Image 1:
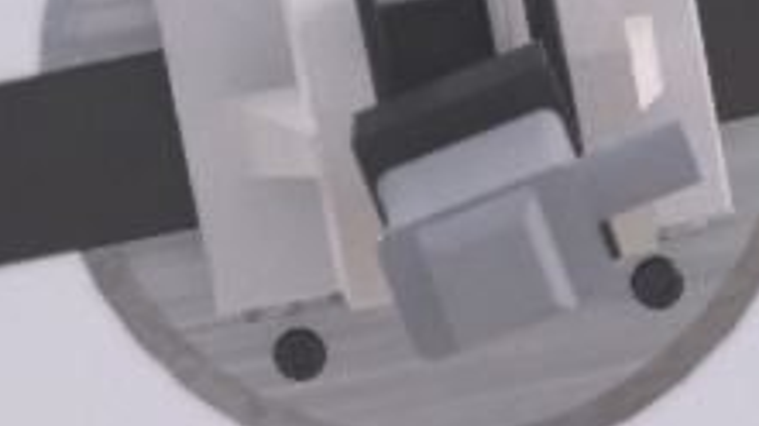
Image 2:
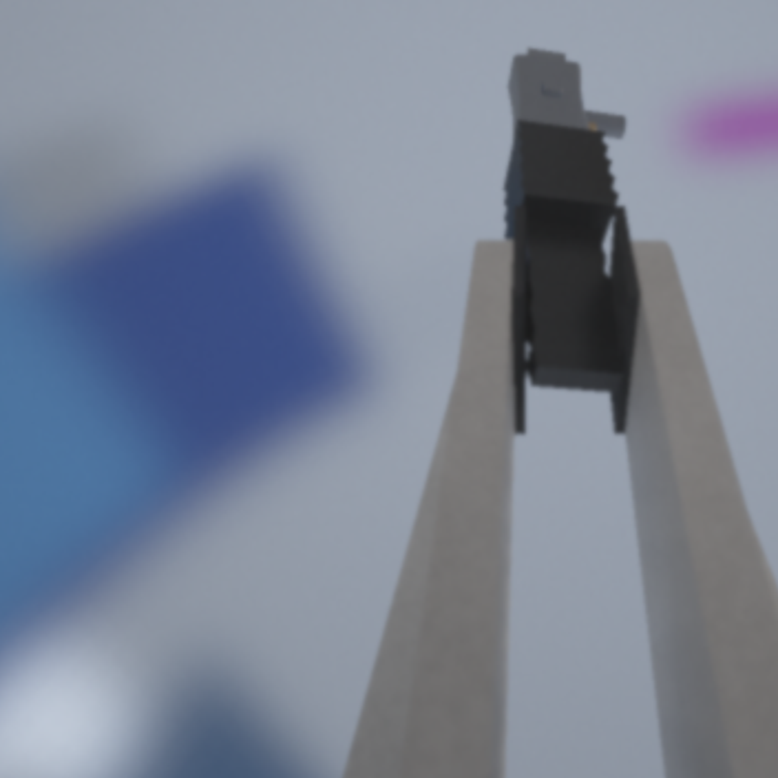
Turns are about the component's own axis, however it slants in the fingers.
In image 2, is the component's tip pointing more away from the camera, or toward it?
away
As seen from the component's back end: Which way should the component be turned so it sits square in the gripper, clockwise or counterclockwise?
counterclockwise
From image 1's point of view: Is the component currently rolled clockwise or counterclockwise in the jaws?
counterclockwise
